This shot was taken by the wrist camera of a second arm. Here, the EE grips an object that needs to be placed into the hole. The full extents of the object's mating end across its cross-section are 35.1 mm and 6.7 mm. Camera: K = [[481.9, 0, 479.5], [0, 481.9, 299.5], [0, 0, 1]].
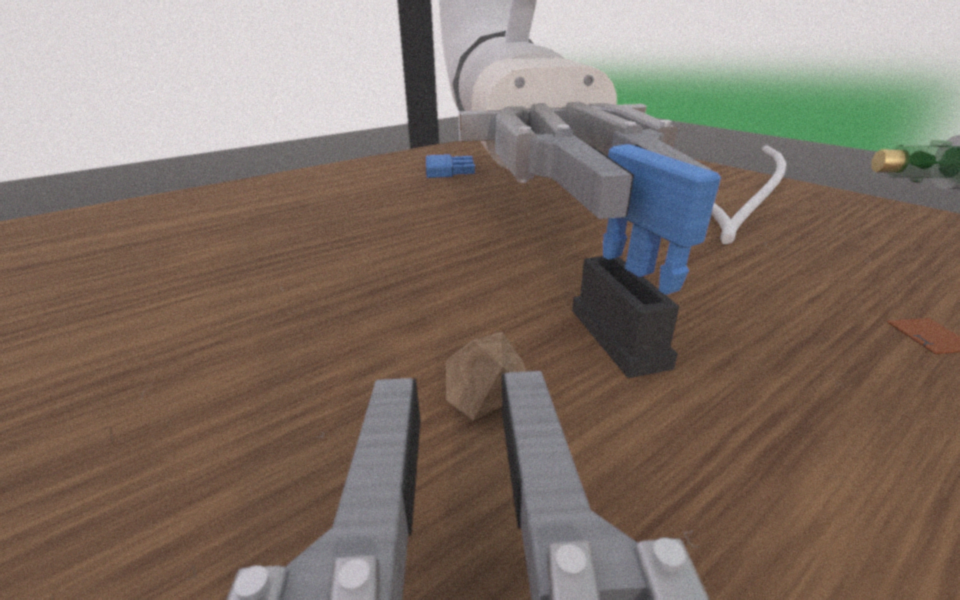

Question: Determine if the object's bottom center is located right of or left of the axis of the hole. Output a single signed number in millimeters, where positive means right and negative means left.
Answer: 3.5

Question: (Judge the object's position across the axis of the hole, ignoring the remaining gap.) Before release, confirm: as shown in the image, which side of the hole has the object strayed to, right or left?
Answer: Right

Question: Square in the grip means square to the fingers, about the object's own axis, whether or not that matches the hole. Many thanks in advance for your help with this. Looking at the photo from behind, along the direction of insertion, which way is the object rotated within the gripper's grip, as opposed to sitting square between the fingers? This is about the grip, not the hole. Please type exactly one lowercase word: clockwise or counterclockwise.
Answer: counterclockwise

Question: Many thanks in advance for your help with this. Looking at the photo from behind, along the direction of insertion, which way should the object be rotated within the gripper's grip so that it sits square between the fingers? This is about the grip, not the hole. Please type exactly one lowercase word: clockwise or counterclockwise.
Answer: clockwise

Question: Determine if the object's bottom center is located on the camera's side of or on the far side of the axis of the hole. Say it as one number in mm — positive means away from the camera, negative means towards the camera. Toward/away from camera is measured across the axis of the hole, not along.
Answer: -4.8

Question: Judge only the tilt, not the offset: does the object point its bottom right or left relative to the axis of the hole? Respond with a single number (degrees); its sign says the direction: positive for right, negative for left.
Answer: -1

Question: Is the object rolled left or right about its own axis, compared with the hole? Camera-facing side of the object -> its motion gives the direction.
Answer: Right

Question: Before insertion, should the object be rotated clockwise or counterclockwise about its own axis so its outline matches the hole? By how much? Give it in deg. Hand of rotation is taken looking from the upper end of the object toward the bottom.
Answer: Clockwise, 13°

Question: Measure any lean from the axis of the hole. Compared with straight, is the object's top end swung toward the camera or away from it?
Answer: The top end is swung toward the camera.

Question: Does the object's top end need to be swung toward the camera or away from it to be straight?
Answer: The top end needs to be swung away from the camera.

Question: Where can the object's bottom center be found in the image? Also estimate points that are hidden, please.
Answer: (639, 271)

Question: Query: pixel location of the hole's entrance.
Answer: (627, 279)

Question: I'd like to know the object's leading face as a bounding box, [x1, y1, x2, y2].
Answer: [602, 251, 681, 294]

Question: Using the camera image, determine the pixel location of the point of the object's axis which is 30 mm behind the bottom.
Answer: (655, 188)

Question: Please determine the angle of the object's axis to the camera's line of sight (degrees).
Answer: 63°

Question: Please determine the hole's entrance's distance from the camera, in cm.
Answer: 18.5 cm

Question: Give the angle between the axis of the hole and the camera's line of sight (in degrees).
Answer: 63°

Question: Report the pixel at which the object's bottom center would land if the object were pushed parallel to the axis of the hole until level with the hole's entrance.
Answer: (636, 286)

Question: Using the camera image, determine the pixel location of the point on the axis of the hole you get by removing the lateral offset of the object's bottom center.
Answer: (629, 264)

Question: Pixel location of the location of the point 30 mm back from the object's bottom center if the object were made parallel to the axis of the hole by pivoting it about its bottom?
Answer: (653, 187)
